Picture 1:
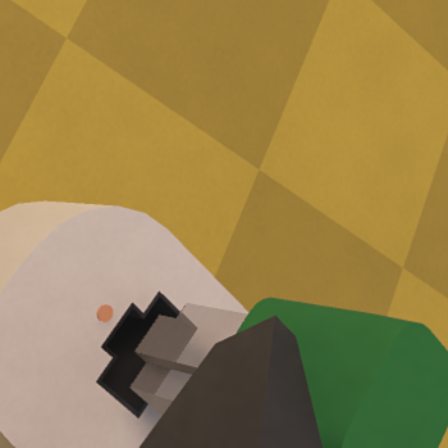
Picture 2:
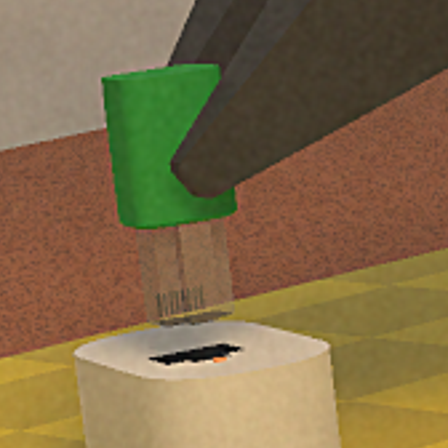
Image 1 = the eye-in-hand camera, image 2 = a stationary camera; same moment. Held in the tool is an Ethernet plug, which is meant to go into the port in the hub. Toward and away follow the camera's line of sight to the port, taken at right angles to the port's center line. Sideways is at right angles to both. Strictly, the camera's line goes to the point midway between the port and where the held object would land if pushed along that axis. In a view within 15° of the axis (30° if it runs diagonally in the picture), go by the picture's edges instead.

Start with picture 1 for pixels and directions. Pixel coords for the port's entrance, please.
[148, 353]
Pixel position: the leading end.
[174, 359]
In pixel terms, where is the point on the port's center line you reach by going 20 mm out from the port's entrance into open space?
[252, 380]
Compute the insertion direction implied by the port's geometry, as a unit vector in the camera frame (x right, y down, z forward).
[-0.71, 0.05, 0.70]
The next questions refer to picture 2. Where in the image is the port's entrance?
[196, 354]
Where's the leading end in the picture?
[191, 318]
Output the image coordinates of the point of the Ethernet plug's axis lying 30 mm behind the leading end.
[166, 118]
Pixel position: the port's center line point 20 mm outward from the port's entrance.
[179, 222]
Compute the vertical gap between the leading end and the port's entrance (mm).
5.4 mm
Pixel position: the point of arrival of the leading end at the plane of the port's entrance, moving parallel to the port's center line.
[195, 354]
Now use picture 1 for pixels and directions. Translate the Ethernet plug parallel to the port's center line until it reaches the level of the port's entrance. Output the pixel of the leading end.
[149, 353]
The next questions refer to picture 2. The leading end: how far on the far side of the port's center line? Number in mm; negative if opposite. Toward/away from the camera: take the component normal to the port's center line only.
0.0
